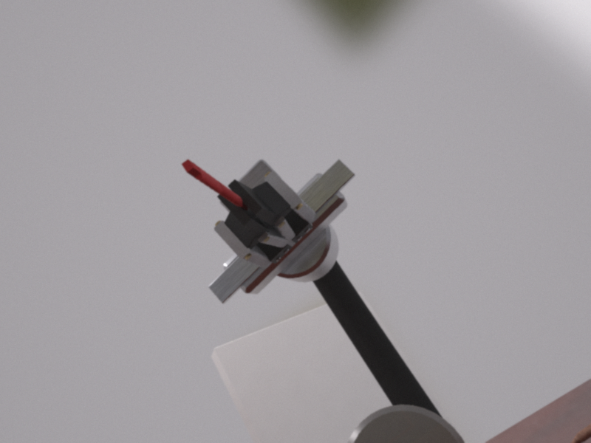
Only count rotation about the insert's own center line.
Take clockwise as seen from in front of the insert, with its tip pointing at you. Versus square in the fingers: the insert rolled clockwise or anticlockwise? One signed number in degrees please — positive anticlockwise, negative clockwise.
-9
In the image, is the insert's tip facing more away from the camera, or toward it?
Toward
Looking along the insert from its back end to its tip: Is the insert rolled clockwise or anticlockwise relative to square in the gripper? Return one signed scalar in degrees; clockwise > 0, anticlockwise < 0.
-9
